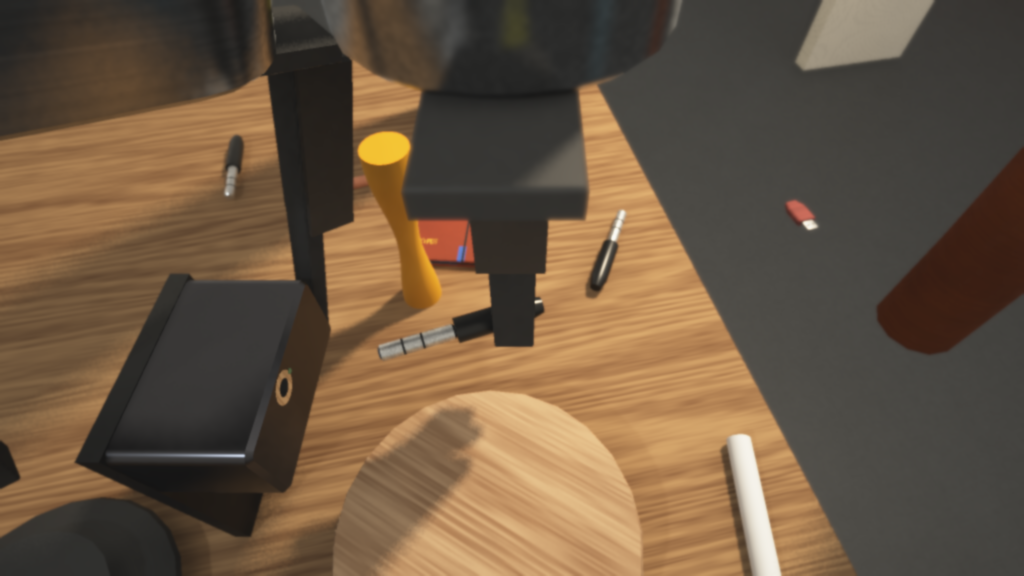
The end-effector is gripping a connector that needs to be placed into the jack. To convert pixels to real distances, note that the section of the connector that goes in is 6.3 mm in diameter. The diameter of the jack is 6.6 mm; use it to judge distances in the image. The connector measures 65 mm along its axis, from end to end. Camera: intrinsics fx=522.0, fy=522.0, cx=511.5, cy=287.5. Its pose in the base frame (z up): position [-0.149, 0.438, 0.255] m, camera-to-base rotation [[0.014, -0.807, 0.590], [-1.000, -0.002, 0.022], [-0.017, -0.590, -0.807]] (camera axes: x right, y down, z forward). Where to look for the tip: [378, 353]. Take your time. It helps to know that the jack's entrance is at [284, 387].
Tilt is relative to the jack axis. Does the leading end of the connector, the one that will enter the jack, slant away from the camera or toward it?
toward

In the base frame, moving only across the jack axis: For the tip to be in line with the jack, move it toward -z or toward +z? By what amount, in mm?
+z, 14 mm

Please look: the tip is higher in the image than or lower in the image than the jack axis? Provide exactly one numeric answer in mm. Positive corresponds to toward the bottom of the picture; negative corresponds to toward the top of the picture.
-12

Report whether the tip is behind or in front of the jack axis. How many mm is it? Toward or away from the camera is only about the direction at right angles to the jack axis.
Behind, 21 mm

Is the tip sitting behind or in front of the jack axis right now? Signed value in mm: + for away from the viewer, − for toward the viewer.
21

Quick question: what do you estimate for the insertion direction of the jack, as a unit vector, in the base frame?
[0.00, 1.00, 0.00]

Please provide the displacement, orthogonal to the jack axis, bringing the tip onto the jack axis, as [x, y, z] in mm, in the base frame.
[-20.4, 0.0, 13.5]
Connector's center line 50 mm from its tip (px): [504, 315]
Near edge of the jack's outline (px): [279, 387]
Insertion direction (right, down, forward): [-1.00, 0.00, 0.02]
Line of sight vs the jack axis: 65.6°
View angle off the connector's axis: 83.9°
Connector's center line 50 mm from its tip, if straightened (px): [511, 354]
